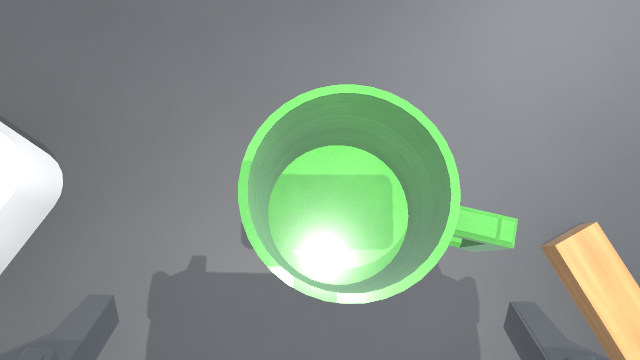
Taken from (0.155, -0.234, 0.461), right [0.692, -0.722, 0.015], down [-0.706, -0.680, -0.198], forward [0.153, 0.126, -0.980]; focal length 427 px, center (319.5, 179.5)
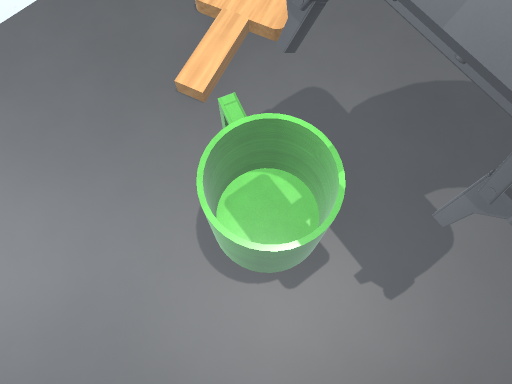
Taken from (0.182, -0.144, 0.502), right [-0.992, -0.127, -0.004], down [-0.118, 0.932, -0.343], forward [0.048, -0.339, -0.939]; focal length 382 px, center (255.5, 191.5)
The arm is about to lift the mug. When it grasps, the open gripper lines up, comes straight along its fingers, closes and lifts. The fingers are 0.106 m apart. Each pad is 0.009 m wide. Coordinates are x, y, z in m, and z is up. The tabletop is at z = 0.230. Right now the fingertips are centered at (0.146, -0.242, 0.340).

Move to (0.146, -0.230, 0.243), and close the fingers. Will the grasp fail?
Yes

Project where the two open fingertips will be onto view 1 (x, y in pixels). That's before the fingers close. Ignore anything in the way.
(188, 271) and (400, 275)

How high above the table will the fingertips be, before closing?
0.013 m
